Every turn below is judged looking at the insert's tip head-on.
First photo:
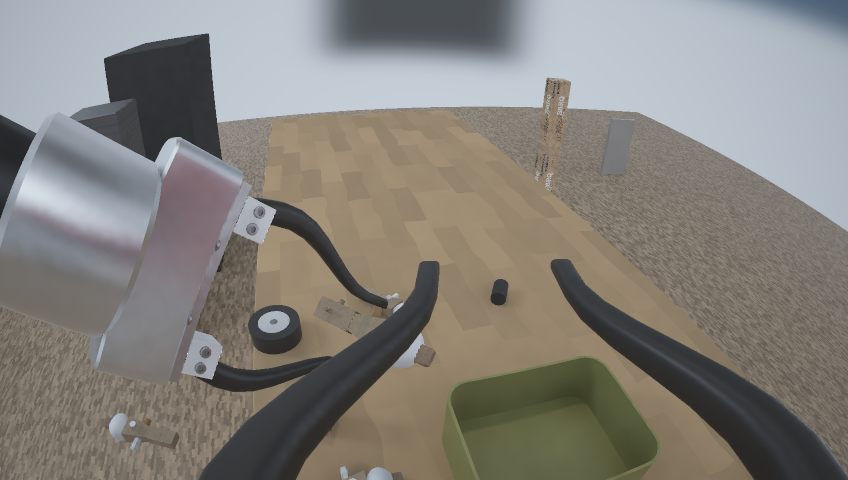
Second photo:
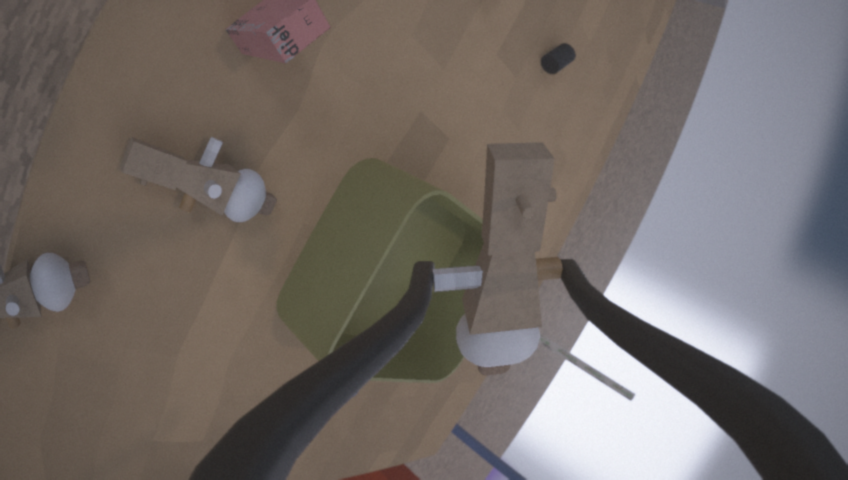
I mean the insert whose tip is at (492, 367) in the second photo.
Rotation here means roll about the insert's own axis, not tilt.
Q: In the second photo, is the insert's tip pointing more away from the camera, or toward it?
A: Away
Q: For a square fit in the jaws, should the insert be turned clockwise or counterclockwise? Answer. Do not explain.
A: Counterclockwise
